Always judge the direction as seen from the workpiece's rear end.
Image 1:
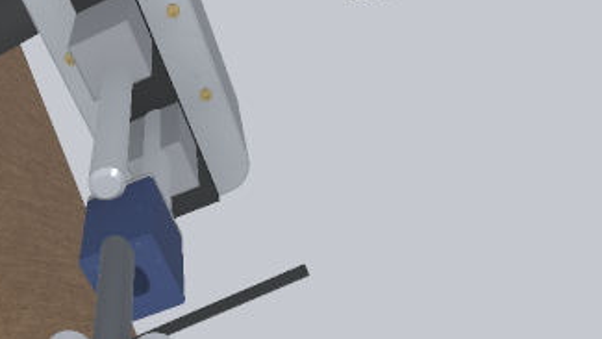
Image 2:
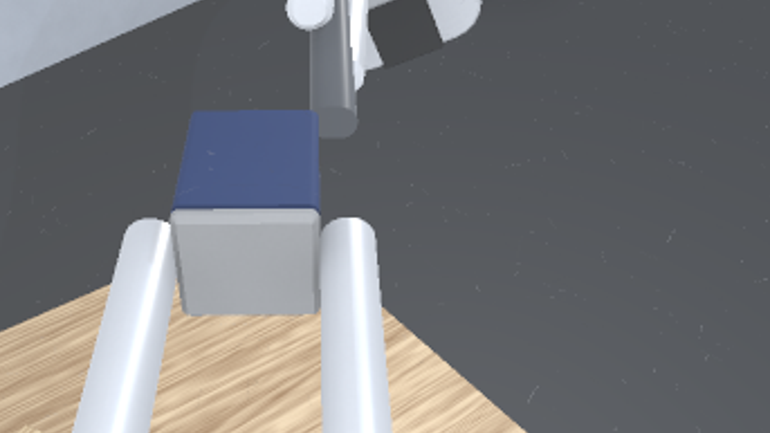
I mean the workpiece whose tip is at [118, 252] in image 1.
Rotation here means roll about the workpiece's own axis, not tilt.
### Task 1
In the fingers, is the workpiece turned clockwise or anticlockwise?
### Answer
anticlockwise
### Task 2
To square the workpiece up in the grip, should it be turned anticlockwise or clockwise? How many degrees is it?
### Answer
24.1° clockwise
